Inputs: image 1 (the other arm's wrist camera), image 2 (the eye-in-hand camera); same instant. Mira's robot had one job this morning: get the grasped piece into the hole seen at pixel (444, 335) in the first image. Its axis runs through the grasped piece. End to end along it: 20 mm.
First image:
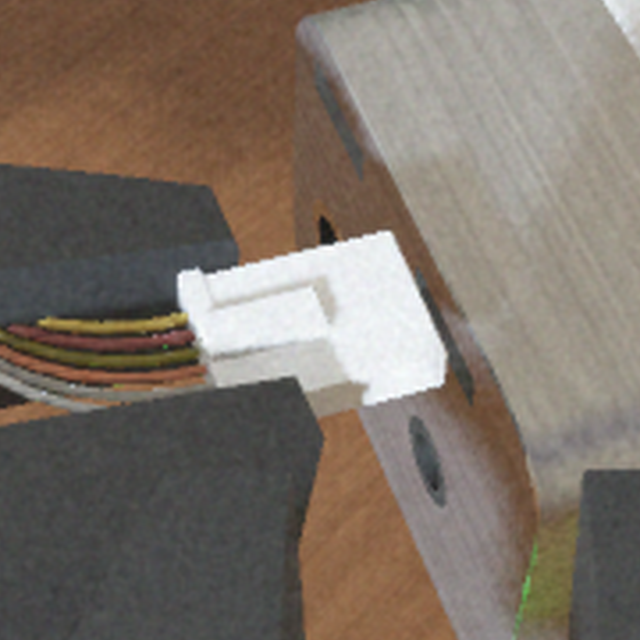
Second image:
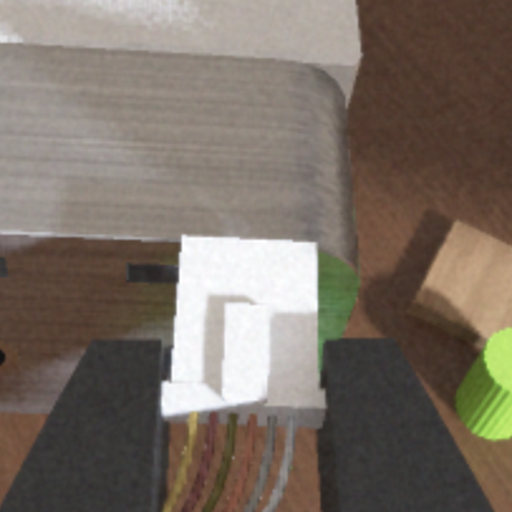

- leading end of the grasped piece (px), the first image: (418, 305)
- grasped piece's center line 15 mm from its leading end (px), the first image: (261, 345)
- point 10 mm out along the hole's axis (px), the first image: (352, 363)
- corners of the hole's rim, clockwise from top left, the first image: (417, 264), (475, 382), (471, 408), (414, 291)
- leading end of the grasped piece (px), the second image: (248, 248)
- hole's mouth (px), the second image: (185, 275)
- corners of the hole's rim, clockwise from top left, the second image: (126, 262), (245, 267), (242, 287), (126, 282)
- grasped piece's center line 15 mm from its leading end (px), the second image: (244, 367)
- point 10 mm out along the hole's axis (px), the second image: (183, 343)
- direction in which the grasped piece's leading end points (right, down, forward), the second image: [0.03, -0.80, 0.59]
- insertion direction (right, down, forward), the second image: [0.00, -0.81, 0.58]
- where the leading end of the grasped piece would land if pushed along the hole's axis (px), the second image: (247, 200)
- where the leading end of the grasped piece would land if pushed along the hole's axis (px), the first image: (484, 285)
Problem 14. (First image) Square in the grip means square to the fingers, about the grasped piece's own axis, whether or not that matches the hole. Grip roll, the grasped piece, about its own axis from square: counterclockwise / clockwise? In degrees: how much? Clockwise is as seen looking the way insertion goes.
2° clockwise
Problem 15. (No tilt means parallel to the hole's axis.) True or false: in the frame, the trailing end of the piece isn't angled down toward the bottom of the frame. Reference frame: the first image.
True
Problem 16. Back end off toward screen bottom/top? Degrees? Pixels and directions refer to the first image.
Toward screen top, 2°
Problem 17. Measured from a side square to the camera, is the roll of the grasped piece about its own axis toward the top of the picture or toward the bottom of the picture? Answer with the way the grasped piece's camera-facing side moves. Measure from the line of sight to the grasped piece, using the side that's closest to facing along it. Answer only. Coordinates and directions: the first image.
up
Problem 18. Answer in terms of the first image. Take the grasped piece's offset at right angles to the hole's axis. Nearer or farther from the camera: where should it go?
farther
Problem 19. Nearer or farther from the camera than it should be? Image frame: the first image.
nearer
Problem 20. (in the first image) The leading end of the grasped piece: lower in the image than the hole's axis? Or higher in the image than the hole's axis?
higher
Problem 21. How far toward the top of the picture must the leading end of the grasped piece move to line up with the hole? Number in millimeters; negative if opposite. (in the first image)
-4
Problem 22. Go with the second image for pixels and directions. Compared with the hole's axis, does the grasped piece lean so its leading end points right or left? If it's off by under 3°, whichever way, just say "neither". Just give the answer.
neither
